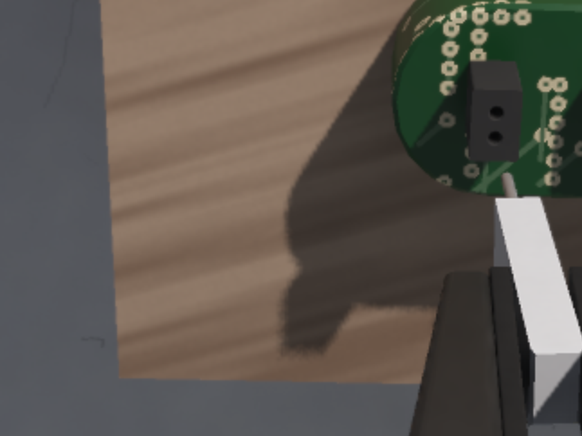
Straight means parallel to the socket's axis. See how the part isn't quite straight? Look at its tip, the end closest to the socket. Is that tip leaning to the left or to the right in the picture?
Left
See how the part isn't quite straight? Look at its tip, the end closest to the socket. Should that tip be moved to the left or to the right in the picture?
Right
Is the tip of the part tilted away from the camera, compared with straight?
No
